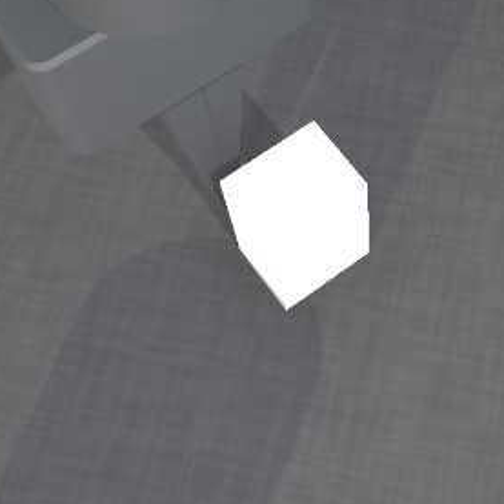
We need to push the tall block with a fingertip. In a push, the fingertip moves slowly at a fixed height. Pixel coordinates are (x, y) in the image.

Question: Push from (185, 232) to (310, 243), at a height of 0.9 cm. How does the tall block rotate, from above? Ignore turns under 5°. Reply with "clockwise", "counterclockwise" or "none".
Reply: counterclockwise
